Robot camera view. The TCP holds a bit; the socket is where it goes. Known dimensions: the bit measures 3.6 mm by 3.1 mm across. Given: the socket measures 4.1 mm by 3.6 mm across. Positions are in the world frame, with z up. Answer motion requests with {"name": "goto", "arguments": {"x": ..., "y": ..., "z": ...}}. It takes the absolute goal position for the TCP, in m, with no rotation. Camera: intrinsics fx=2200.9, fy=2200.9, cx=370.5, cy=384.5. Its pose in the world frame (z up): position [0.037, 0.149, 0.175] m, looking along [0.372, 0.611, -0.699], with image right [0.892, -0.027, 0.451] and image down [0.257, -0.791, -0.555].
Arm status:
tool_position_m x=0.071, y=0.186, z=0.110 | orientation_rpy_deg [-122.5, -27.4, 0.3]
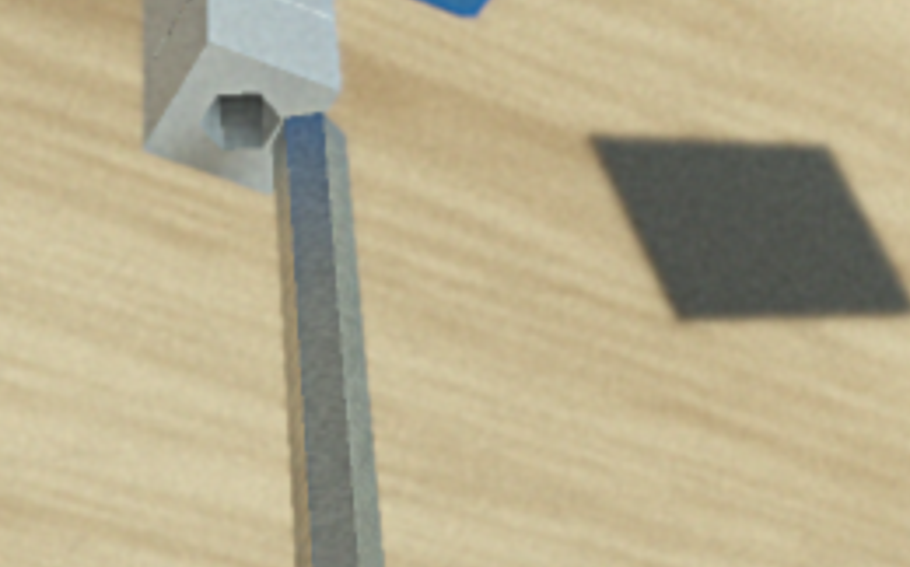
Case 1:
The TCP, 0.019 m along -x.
{"name": "goto", "arguments": {"x": 0.052, "y": 0.186, "z": 0.110}}

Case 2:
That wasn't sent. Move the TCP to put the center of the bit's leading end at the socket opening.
{"name": "goto", "arguments": {"x": 0.069, "y": 0.188, "z": 0.107}}
